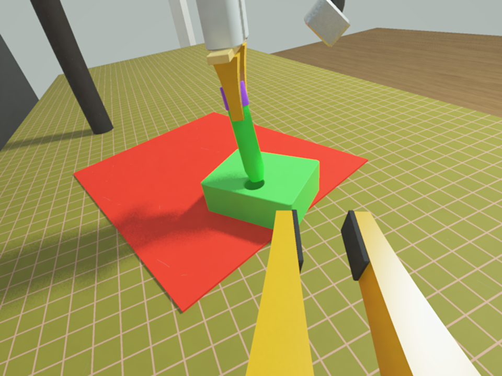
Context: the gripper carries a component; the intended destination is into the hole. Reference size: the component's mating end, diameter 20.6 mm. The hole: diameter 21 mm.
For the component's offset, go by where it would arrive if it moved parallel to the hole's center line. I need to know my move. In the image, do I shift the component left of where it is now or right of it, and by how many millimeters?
Left of it, 4.4 mm

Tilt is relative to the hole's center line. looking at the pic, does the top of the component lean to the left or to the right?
left

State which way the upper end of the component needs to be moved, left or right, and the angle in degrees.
Right, 6 degrees

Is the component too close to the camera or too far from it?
Too far

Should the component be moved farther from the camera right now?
No

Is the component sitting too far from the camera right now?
Yes

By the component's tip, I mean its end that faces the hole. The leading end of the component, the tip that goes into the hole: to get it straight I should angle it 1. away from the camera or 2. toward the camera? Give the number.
1

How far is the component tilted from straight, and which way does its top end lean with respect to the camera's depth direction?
15 degrees, top end away from the camera
